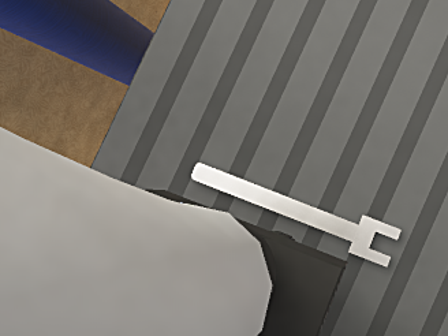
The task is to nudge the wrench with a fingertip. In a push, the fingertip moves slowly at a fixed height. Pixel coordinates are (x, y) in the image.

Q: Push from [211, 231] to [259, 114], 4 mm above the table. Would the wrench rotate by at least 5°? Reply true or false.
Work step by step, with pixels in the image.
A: In the image, it goes mostly up.
The center of mass is at [303, 212].
The push's line passes left of the center of mass.
Pushing up, left of the center of mass, turns it clockwise.
Answer: true
